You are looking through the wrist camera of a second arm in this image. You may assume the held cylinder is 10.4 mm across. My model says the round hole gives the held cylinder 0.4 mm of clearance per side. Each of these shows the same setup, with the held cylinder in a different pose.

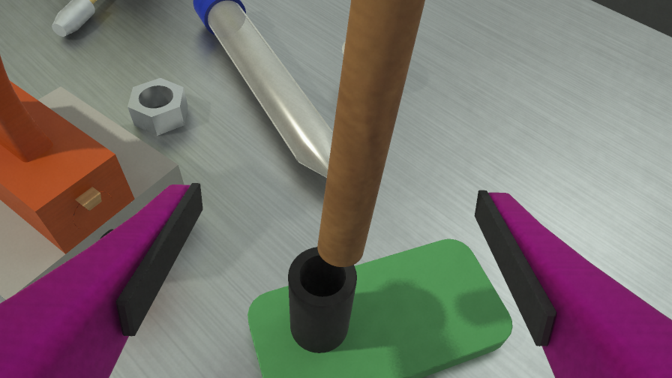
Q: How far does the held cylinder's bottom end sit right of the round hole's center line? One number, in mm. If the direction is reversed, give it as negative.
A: +3.6
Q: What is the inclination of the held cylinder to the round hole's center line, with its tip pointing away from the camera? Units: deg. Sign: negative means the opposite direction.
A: -7
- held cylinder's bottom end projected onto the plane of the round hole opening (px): [337, 274]

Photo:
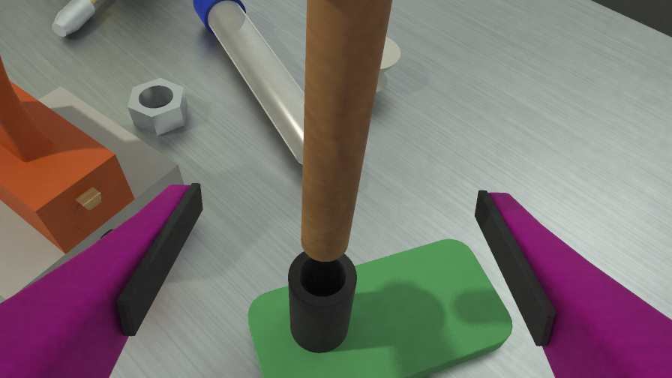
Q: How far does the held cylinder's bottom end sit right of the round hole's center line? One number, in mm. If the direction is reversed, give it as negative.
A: 0.0
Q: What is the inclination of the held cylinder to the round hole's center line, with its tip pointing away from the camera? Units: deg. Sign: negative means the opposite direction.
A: +3
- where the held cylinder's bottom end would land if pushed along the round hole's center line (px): [322, 273]

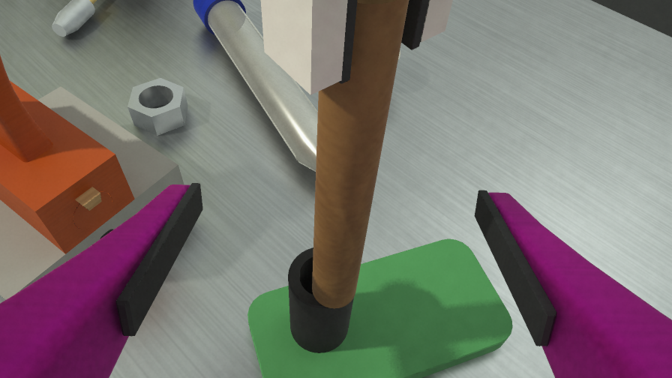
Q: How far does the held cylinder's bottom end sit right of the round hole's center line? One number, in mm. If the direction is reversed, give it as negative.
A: +3.0
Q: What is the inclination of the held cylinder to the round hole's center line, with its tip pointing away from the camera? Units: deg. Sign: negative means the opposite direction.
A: 0
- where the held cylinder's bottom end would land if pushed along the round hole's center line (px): [333, 288]

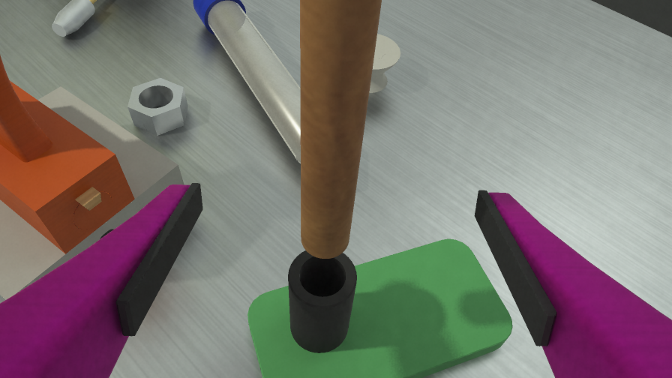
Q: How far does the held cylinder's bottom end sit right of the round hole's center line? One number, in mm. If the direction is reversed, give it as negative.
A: 0.0
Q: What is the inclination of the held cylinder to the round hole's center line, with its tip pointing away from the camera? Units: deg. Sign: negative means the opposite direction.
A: 0
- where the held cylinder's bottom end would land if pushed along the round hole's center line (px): [322, 275]

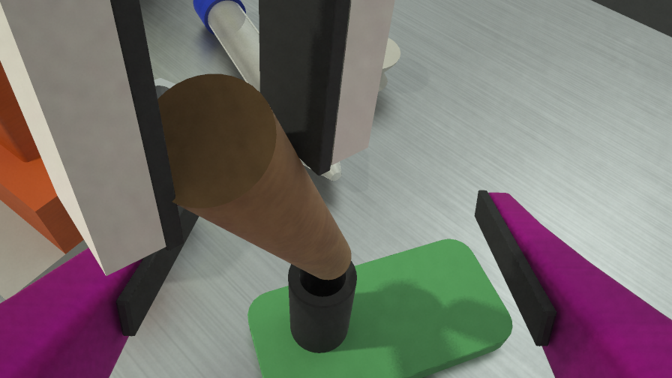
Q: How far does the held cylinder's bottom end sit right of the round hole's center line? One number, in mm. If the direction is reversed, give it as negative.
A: +0.9
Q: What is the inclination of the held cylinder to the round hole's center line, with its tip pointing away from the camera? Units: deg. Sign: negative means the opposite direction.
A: +25
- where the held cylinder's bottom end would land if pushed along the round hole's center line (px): [326, 280]

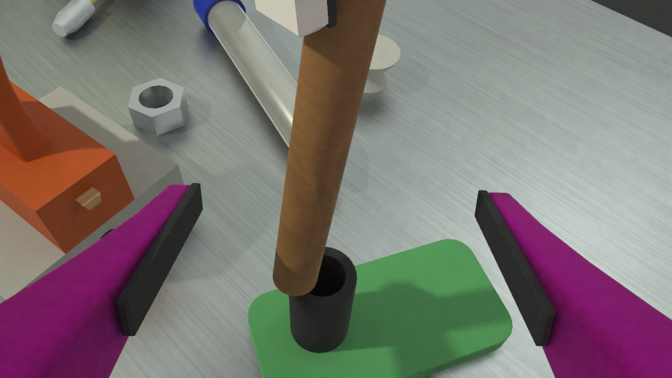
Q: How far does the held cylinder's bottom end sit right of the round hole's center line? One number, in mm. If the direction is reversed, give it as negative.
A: -6.6
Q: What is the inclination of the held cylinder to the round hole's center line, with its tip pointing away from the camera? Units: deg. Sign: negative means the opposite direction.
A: -5
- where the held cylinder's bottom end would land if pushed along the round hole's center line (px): [295, 282]

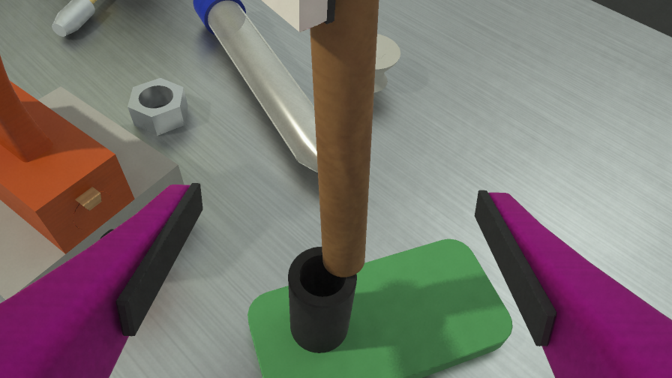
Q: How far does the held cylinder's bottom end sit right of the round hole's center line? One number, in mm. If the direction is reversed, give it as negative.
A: +4.7
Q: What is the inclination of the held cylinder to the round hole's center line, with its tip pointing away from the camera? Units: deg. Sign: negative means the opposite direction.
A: -4
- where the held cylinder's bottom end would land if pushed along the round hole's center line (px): [343, 260]

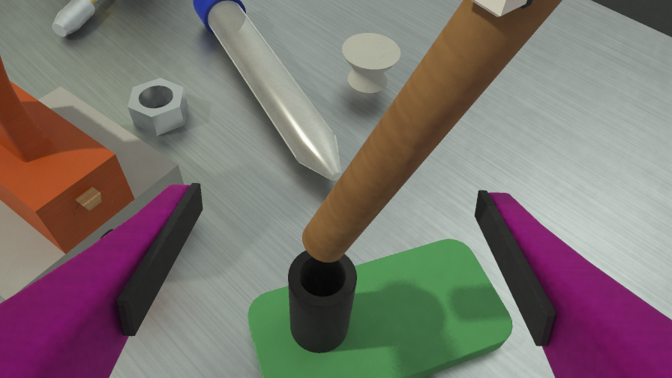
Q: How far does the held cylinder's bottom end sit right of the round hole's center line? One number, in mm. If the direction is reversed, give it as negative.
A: -0.2
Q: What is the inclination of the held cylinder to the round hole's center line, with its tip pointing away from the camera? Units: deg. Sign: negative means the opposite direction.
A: -1
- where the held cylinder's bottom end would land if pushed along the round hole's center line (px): [322, 268]
